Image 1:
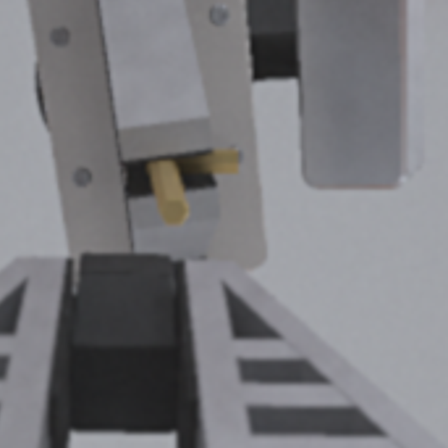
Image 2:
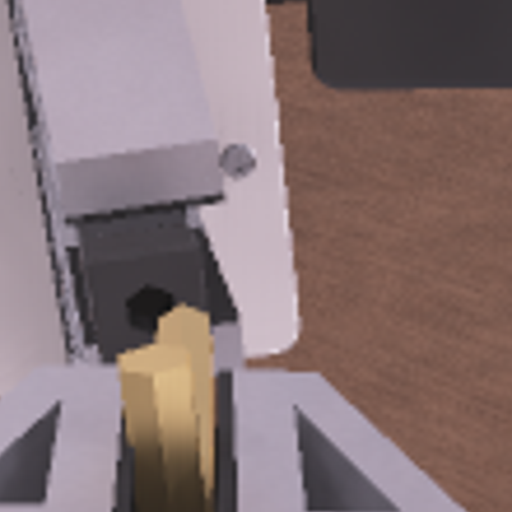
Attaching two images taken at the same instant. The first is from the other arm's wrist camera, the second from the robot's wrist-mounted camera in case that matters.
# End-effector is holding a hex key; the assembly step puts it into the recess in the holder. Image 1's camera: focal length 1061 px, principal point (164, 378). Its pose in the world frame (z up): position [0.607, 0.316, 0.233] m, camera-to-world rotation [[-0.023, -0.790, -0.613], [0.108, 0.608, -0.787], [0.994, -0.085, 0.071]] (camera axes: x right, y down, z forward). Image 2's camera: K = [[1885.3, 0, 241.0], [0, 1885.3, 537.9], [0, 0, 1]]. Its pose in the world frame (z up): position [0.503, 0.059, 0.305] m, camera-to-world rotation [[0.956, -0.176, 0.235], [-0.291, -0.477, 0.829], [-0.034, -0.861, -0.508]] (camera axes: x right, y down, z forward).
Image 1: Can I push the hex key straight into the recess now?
No. Tilt the hex key's back end 7° towards the camera, pivoting on its tip. Shift the hex key 6.7 mm left and 0.6 mm away from the camera. Then guide it straight in.
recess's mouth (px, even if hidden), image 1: (125, 291)
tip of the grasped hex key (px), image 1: (174, 212)
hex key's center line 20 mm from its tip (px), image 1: (166, 182)
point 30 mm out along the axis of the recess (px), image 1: (126, 205)
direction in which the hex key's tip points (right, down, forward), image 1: [0.05, 0.37, -0.93]
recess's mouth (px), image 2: (151, 310)
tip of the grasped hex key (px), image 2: (184, 330)
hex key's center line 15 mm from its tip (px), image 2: (183, 410)
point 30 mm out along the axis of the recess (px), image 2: (190, 440)
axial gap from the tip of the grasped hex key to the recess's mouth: 24.6 mm
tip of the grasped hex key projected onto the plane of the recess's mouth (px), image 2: (152, 236)
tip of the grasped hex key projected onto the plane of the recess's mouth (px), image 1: (181, 284)
